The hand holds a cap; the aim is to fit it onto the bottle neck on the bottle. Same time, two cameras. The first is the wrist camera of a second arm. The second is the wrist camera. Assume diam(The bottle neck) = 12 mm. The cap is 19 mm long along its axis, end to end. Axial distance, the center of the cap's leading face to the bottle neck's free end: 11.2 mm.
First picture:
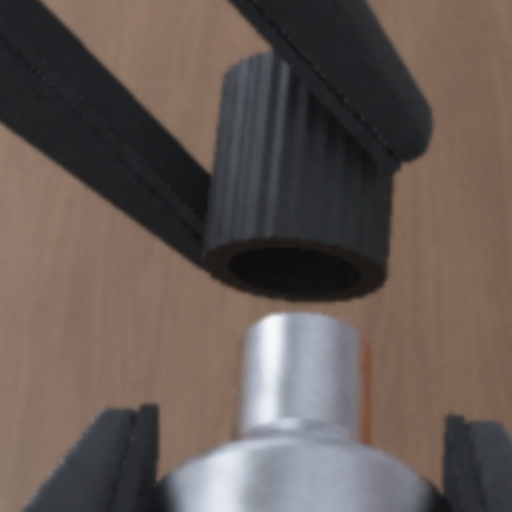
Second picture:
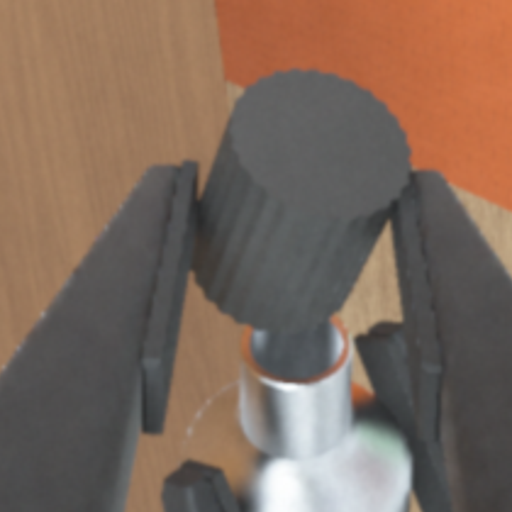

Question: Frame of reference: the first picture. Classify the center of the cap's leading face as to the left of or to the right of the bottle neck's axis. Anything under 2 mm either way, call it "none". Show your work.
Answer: Leading end at (294, 271), bottle neck at (303, 352)
Gap along the axis ≈ 11.2 mm
Pushed straight on, it lands at (290, 368)
Its miss has a component of 13.0 px to the left
Scale that way ≈ 11.16 px/mm
Offset = 13.0 / 11.16 = 1.2 mm
Final answer: none
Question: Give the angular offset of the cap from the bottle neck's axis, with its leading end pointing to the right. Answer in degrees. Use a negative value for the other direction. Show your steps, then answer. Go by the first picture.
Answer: Leading end at (294, 271)
10 mm back along its center line: (303, 175)
If it were straight, that would be at (297, 193)
The difference has a component of 5.1 px to the right
At about 10.2 px/mm, that's 5.1 / 10.2 = 0.5 mm
Its back end leans asin(0.5 / 10) = 3° that way, so its leading end points to the left
Final answer: -3
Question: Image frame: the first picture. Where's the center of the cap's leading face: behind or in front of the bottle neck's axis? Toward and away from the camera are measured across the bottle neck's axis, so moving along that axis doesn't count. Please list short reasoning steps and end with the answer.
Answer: The first picture: leading end at (294, 271), bottle neck at (303, 352)
The second picture: leading end at (270, 257), bottle neck at (295, 343)
Let g be the gap along the axis, d the offset away from the first picture's camera, and s the offset to the right in the first picture
s ≈ -1.2 mm
In the first picture it looks 7.5 mm out along the axis: 0.81 g - 0.59 d = 7.5
In the second picture it looks 8.4 mm out along the axis: 0.69 g + 0.52 d + 0.5 s = 8.4
Solving: g = 11.1 mm, d = 2.6 mm
Final answer: behind
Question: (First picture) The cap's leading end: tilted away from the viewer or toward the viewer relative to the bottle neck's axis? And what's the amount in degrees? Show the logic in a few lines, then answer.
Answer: Leading end at (294, 271)
10 mm back along its center line: (303, 175)
If it were straight, that would be at (297, 193)
The difference has a component of 22.0 px toward the viewer
At about 6.84 px/mm, that's 22.0 / 6.84 = 3.2 mm
Its back end leans asin(3.2 / 10) = 19° that way, so its leading end points away from the viewer
Final answer: 19° away
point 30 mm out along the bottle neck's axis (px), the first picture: (311, 112)
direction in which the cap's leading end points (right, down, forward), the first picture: [-0.09, 0.92, -0.39]
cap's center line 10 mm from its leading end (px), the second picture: (296, 199)
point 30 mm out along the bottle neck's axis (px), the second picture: (296, 116)
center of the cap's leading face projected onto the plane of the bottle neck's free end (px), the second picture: (271, 336)
